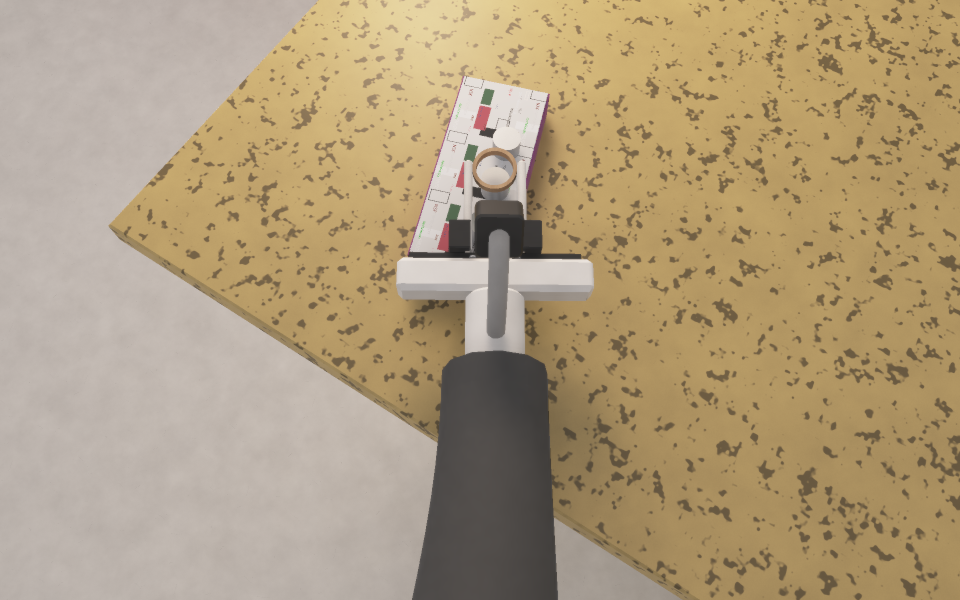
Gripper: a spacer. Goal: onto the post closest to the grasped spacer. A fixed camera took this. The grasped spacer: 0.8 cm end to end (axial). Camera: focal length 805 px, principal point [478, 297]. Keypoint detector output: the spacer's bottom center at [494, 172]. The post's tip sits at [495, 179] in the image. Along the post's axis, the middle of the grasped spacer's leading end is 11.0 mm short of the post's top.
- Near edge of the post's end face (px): [494, 191]
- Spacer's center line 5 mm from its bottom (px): [494, 169]
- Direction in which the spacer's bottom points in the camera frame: [0.03, 0.27, 0.96]
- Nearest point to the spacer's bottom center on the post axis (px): [495, 172]
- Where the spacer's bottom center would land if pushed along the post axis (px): [494, 179]
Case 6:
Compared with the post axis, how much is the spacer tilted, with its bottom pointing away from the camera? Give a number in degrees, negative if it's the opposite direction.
8
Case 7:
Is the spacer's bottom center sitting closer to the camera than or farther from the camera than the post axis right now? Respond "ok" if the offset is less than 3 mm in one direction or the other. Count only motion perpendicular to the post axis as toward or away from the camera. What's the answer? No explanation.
ok
